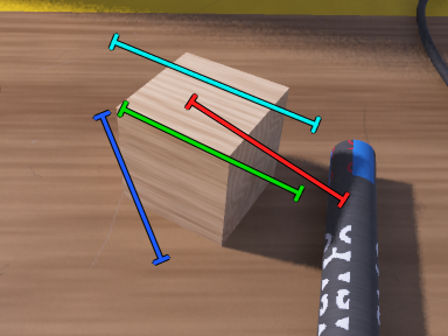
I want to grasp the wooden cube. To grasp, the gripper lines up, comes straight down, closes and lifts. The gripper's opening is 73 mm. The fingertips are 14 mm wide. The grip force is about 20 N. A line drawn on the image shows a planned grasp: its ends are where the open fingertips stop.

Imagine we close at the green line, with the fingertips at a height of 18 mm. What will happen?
It's held firmly, and lifts cleanly.
